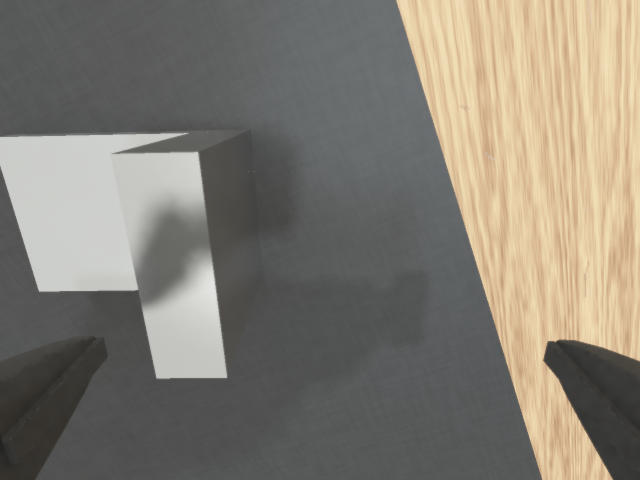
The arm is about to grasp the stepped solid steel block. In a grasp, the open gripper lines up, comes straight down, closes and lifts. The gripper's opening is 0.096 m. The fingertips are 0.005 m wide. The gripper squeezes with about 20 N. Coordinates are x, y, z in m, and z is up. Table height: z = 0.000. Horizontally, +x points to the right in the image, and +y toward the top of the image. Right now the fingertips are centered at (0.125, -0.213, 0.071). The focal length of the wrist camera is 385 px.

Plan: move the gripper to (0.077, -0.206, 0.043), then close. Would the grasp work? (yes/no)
yes

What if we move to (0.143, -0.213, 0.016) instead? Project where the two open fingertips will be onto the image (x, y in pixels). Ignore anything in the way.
(241, 252) and (512, 253)

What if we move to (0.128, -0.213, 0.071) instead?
(122, 346) and (560, 350)
